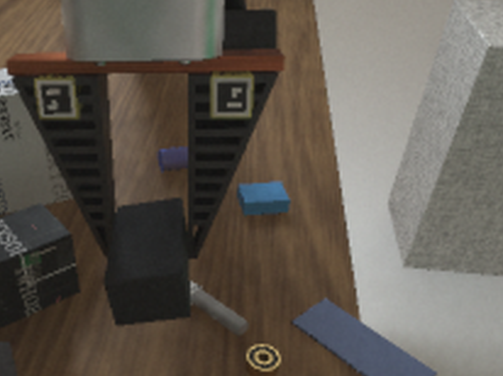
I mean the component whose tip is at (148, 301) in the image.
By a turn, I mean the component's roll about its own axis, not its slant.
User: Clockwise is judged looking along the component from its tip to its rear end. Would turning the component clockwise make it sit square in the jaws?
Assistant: Yes

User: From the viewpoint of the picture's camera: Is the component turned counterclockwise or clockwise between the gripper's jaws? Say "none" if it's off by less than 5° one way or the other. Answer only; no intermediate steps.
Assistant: Counterclockwise

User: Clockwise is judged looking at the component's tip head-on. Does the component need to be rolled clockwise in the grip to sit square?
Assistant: Yes

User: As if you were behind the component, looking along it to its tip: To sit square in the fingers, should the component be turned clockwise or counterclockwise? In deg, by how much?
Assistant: Counterclockwise, 8°
